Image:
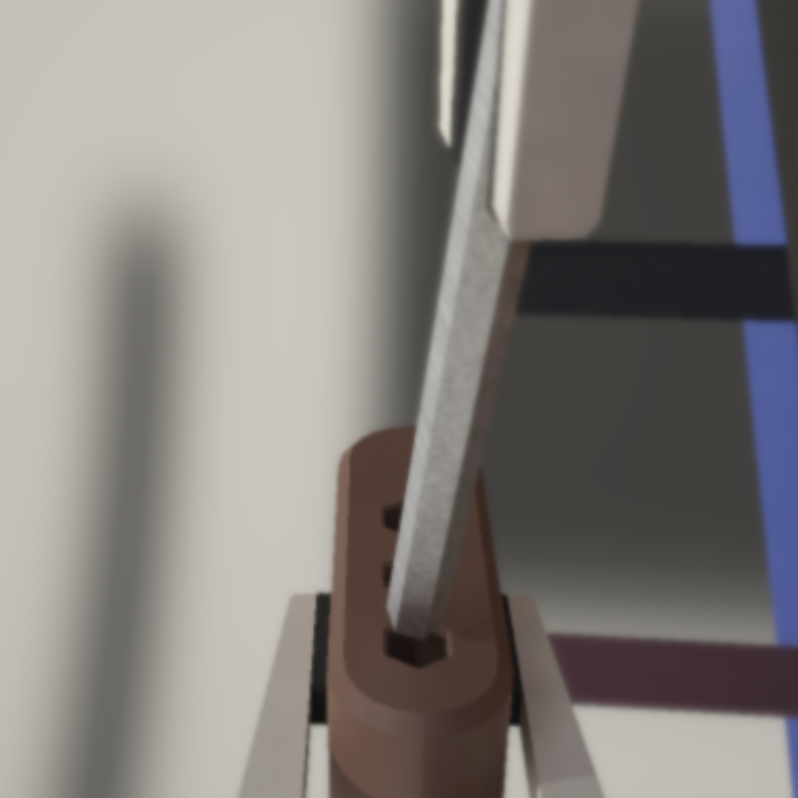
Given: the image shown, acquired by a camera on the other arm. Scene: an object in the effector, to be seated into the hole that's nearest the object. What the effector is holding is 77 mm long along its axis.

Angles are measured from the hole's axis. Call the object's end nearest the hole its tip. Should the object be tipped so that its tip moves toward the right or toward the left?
Its tip should move toward the right.
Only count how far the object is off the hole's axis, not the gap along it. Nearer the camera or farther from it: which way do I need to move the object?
Nearer the camera.
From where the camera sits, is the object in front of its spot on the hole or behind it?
behind
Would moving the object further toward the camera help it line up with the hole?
Yes
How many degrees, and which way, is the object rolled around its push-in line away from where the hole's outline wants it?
16.2° counterclockwise.
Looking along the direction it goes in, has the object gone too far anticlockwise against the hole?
Yes
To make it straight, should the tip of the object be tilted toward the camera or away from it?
The tip should be tilted 17.5° toward the camera.
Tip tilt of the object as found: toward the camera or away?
As found, the tip is tilted 17.5° away from the camera.
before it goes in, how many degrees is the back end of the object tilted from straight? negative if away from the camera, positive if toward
+17.5°
